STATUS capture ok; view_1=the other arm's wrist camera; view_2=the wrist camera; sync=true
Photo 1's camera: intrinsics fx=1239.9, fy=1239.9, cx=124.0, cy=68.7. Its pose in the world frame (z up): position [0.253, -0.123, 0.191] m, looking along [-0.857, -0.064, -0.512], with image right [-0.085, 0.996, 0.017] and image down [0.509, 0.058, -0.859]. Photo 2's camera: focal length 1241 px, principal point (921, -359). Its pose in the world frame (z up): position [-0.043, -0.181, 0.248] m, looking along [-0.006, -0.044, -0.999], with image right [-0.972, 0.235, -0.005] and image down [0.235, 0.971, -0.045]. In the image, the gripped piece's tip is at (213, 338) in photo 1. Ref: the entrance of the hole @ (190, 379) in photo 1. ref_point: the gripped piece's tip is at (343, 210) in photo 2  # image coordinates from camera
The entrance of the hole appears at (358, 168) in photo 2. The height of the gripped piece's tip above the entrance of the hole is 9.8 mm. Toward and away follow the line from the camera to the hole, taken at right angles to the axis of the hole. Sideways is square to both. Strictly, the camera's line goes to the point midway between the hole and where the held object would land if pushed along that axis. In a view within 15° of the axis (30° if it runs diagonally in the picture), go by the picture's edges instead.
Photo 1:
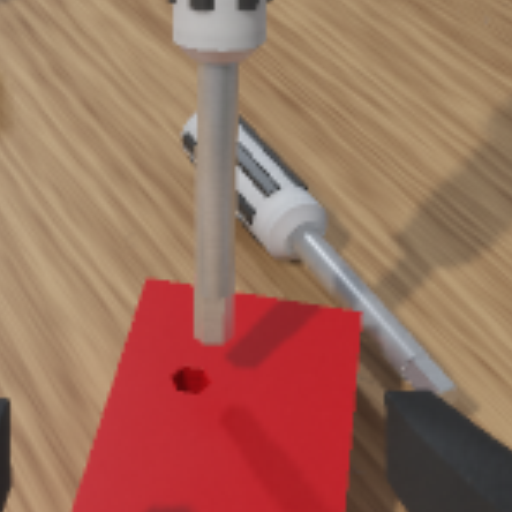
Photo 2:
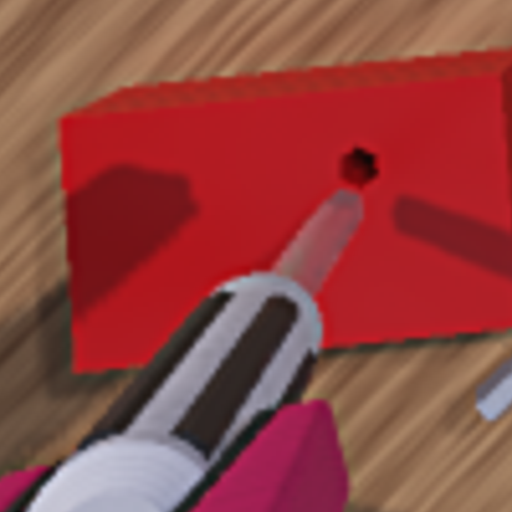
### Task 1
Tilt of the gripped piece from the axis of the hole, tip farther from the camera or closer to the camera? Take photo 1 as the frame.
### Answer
closer
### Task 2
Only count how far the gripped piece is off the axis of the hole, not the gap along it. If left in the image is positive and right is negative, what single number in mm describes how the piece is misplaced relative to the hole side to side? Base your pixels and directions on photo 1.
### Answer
-3.8 mm
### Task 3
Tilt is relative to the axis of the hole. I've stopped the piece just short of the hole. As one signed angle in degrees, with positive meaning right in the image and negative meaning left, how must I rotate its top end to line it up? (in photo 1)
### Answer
3°
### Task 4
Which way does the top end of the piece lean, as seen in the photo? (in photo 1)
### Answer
Left
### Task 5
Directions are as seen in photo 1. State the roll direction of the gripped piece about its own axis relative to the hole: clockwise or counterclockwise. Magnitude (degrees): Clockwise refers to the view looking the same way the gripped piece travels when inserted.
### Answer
Can't tell exactly from this view: probably between 1° counterclockwise and 31° counterclockwise. I'd look again from closer, or from another side.
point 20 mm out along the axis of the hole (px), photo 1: (195, 299)
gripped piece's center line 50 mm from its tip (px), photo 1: (218, 83)
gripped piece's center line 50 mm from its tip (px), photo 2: (268, 318)
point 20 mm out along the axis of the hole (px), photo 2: (303, 214)
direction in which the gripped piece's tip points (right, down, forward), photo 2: [-0.24, 0.15, 0.96]
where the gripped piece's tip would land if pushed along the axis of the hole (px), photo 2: (368, 187)
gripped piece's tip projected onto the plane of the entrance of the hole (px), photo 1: (210, 376)
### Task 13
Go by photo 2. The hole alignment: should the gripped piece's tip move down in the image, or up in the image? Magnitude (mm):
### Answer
up, 3.9 mm
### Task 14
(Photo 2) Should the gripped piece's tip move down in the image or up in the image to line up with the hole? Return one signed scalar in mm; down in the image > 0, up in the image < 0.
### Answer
-3.9
